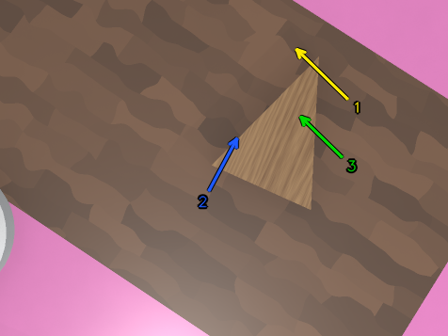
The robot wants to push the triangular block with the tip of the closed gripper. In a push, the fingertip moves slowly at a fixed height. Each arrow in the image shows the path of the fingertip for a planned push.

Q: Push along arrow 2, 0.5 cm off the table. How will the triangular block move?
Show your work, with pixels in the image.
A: The push goes from (209, 190) to (236, 139).
In the image, it goes mostly up.
The center of mass is at (279, 143).
The push's line passes left of the center of mass.
Pushing up, left of the center of mass, turns it clockwise.
Answer: It slides, and turns clockwise by about 30° (seen from above).
